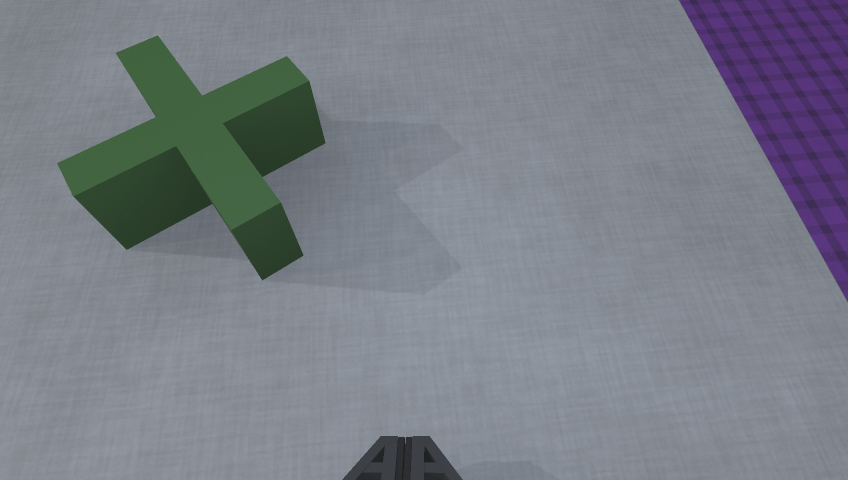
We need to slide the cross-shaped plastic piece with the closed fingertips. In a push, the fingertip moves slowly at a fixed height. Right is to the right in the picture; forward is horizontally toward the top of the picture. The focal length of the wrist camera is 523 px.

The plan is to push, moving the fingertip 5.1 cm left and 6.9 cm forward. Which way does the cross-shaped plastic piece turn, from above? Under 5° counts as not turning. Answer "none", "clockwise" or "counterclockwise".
none
